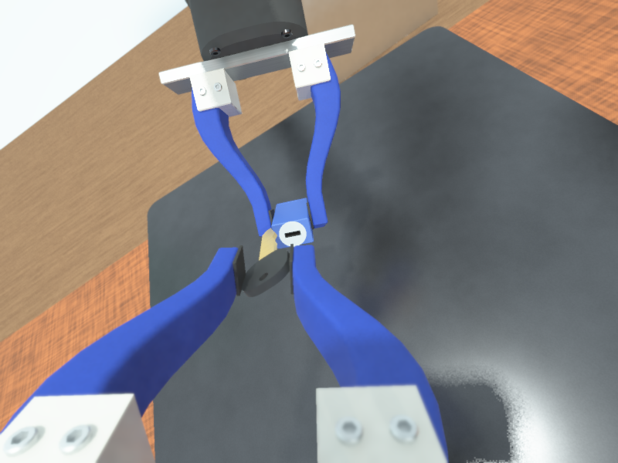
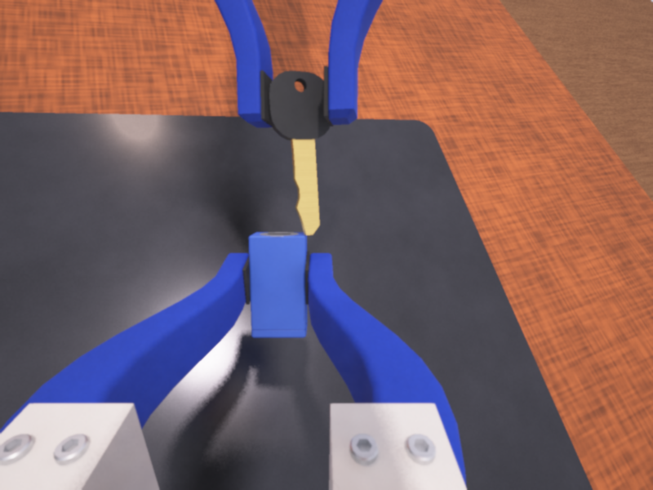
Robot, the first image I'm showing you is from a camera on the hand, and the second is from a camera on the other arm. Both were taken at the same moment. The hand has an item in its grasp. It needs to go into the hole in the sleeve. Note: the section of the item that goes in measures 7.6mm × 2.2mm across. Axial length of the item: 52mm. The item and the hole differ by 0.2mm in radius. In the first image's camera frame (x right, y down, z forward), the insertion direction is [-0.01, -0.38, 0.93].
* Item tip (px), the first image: (270, 230)
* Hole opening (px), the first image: (292, 234)
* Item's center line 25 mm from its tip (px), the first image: (268, 252)
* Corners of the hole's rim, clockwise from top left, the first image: (284, 233), (300, 230), (301, 234), (285, 237)
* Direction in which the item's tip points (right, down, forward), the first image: [-0.07, -0.37, 0.93]
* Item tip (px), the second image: (308, 234)
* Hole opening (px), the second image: (279, 234)
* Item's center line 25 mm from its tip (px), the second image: (303, 158)
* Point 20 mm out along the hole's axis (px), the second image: (278, 175)
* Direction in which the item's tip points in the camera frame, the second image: [0.06, 0.99, 0.13]
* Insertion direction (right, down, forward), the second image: [0.00, 0.99, 0.13]
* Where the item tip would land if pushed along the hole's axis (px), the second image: (308, 235)
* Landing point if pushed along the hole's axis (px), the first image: (270, 230)
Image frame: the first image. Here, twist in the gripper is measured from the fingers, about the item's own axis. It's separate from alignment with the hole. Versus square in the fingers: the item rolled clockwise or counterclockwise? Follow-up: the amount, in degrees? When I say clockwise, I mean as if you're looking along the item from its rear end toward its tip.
32 degrees counterclockwise
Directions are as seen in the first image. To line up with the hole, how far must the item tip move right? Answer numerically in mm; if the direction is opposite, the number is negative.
11
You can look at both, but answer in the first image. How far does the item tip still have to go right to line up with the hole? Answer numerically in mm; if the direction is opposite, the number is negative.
11
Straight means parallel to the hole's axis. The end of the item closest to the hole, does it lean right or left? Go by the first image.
It leans left.
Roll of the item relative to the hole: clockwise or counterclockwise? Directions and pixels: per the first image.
Counterclockwise
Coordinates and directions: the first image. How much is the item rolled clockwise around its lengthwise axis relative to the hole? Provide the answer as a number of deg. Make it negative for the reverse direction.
-21
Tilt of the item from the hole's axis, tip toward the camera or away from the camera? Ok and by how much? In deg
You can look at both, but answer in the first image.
1 degree away
